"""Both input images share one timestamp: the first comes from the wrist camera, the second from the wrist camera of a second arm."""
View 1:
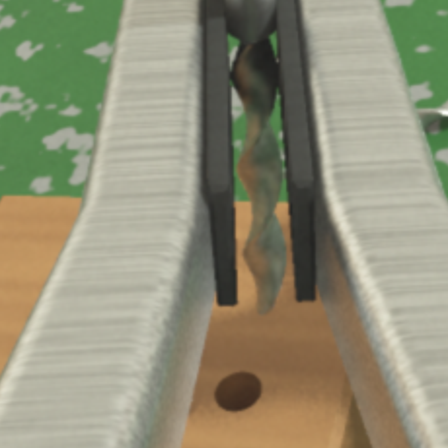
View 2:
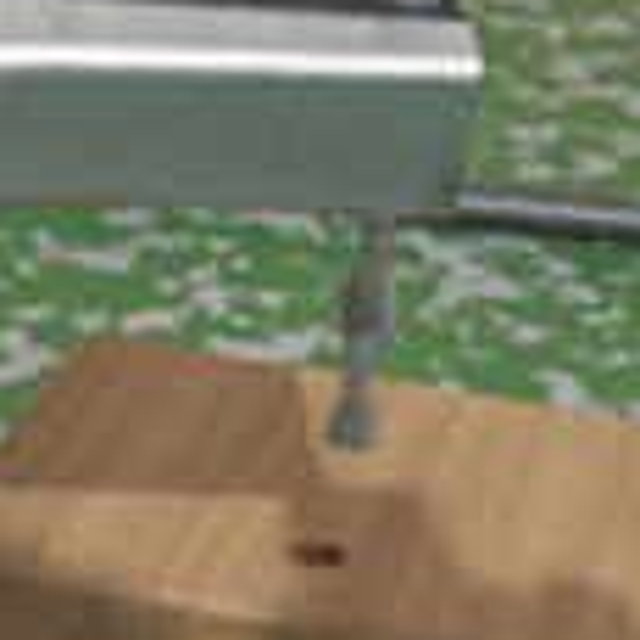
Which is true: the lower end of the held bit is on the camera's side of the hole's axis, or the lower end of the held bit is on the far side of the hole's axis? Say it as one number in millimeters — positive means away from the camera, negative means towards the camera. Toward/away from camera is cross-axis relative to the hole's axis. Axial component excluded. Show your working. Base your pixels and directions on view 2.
View 2: bottom at (348, 443), hole at (317, 554)
View 1: bottom at (266, 299), hole at (238, 391)
Let g be the gap along the axis, d the offset away from view 2's camera, and s the offset to the right in view 2
s ≈ 1.5 mm
In view 2 it looks 8.4 mm out along the axis: 0.91 g + 0.4 d = 8.4
In view 1 it looks 5.5 mm across the axis (right is positive): -0.94 d + 0.35 s = 5.5
Solving: g = 11.6 mm, d = -5.3 mm
Answer: -5.3
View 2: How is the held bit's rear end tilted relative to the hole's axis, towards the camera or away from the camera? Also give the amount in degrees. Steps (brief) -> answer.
Bottom at (348, 443)
10 mm back along its center line: (363, 325)
If it were straight, that would be at (362, 316)
The difference has a component of 7.5 px towards the camera
At about 4.61 px/mm, that's 7.5 / 4.61 = 1.6 mm
Its rear end leans asin(1.6 / 10) = 9° that way, so its bottom points away from the camera
Answer: towards, 9°
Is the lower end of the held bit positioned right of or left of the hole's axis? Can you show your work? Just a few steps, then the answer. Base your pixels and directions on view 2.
Bottom at (348, 443), hole at (317, 554)
Gap along the axis ≈ 11.6 mm
Pushed straight in, it lands at (333, 584)
Its miss has a component of 19.0 px right
Scale that way ≈ 12.91 px/mm
Offset = 19.0 / 12.91 = 1.5 mm
Answer: right
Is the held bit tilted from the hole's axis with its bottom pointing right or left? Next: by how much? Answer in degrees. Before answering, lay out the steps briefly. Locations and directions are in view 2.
Bottom at (348, 443)
10 mm back along its center line: (363, 325)
If it were straight, that would be at (362, 316)
The difference has a component of 2.4 px right
At about 13.64 px/mm, that's 2.4 / 13.64 = 0.2 mm
Its rear end leans asin(0.2 / 10) = 1° that way, so its bottom points left
Answer: left, 1°
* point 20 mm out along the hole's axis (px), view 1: (194, 254)
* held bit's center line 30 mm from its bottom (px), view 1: (253, 57)
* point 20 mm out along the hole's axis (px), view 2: (343, 310)
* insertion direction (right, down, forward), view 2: [-0.08, 0.90, 0.44]
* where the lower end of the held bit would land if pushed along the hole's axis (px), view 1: (289, 376)
